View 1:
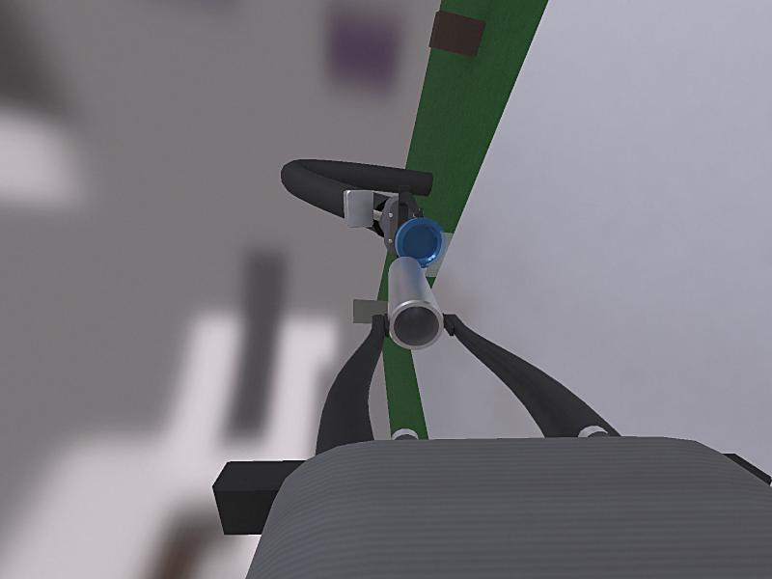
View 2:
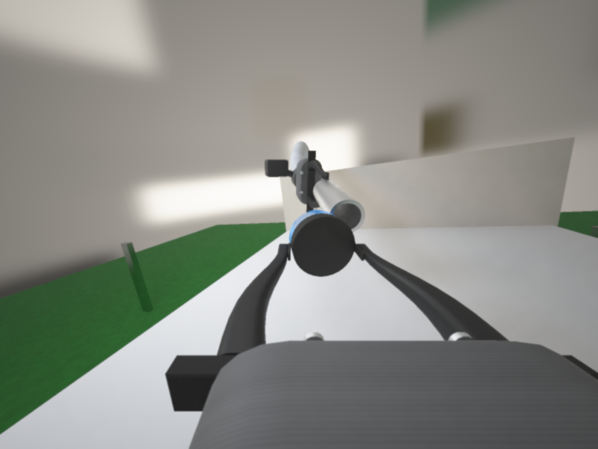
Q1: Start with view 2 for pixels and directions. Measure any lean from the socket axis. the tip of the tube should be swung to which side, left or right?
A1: right
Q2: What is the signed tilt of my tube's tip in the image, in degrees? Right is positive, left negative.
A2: -5°
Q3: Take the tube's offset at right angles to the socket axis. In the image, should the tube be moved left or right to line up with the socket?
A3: Left
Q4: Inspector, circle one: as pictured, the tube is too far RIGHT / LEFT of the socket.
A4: Right
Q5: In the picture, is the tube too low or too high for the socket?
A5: It's too high in the picture.
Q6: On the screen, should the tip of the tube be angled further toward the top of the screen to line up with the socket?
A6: Yes
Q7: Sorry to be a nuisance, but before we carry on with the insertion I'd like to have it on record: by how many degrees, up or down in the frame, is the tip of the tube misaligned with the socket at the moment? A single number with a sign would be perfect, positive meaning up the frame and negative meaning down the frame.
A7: -7°
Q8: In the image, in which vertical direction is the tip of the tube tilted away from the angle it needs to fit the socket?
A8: Down
